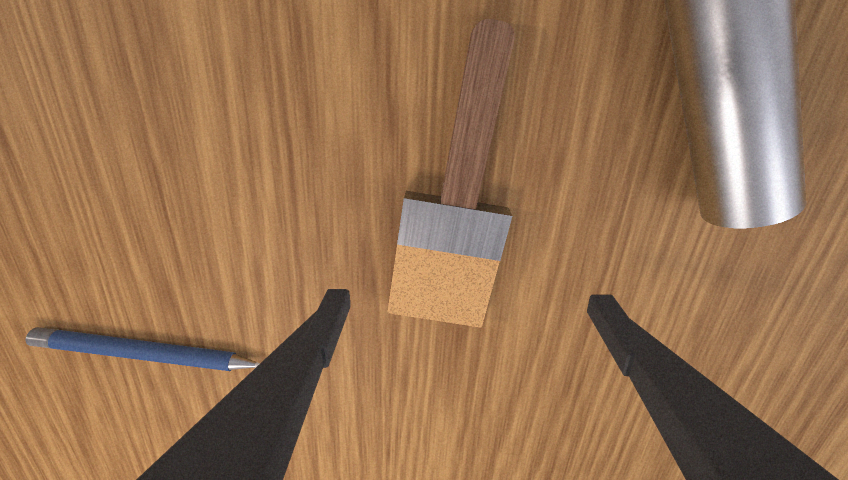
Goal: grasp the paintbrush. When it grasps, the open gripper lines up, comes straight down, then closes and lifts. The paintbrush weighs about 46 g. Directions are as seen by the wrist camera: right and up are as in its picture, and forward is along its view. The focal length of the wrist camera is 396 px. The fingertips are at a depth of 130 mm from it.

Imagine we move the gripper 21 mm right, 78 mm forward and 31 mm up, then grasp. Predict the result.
A finger hits the paintbrush on the way in.

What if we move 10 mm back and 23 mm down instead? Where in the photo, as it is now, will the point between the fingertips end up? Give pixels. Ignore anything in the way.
(471, 381)

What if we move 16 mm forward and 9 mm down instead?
(463, 317)

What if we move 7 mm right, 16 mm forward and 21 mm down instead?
(481, 350)

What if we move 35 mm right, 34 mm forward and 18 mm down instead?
(543, 331)
